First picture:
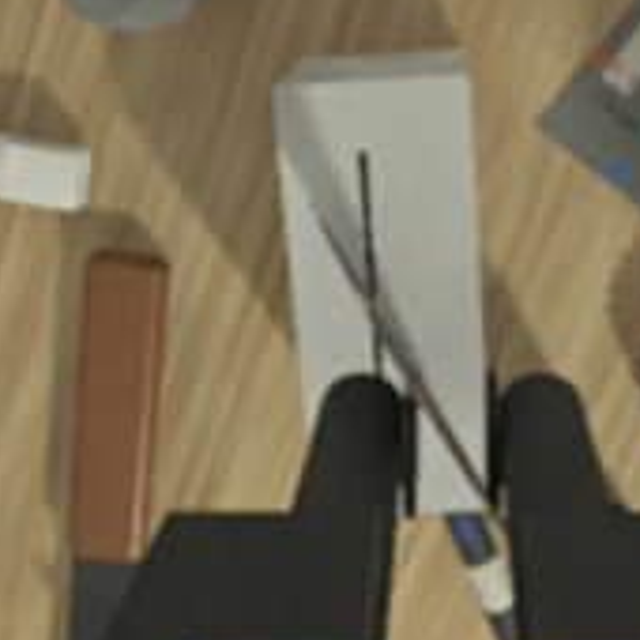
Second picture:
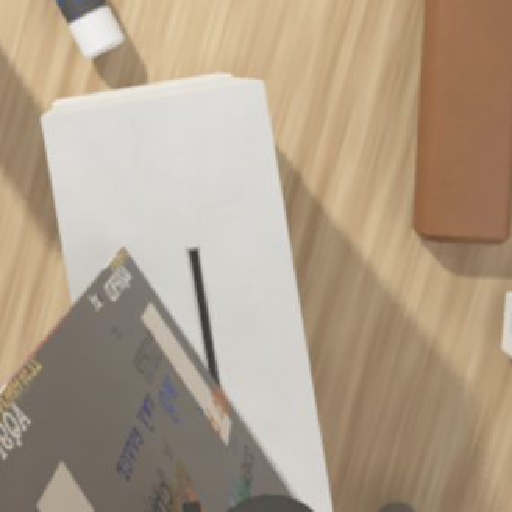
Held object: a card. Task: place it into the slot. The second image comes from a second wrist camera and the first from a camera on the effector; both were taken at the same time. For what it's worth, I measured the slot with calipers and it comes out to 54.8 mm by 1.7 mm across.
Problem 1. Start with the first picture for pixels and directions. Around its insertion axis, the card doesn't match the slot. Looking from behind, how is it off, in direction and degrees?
Counter-clockwise by 26°
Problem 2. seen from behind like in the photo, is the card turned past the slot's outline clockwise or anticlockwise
anticlockwise
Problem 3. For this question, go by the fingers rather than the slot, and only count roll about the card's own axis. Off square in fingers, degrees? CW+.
-29°
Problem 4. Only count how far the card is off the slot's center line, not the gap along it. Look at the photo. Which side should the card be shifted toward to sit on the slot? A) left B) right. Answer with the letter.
A
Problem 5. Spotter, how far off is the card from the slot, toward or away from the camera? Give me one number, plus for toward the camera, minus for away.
-5.3 mm
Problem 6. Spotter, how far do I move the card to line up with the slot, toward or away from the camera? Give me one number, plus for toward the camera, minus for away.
+5.3 mm
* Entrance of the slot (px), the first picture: (371, 280)
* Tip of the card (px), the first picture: (376, 310)
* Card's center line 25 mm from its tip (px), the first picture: (399, 350)
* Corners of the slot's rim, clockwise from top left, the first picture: (357, 154), (365, 154), (384, 398), (376, 399)
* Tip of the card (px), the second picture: (211, 378)
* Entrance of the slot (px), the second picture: (218, 403)
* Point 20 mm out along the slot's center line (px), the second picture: (236, 455)
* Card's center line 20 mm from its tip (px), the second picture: (198, 429)
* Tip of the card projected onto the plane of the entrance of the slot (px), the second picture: (208, 372)
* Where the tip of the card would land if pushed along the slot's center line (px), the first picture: (377, 305)
